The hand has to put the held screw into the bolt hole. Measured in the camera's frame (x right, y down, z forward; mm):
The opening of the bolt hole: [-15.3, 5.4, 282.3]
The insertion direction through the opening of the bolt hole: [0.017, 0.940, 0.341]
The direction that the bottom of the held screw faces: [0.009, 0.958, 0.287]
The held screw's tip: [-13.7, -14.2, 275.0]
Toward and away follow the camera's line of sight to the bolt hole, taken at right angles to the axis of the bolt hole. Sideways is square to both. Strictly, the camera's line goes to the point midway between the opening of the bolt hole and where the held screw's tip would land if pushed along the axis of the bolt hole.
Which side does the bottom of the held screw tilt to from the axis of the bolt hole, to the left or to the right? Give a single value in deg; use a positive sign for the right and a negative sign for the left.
-1

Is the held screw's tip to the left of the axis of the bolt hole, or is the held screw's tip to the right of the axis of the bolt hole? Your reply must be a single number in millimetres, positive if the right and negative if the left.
2

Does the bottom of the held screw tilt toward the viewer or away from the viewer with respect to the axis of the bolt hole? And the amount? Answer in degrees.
3° toward

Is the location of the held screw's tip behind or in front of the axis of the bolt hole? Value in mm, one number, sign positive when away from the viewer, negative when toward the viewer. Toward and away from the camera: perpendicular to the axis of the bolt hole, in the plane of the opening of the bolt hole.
0
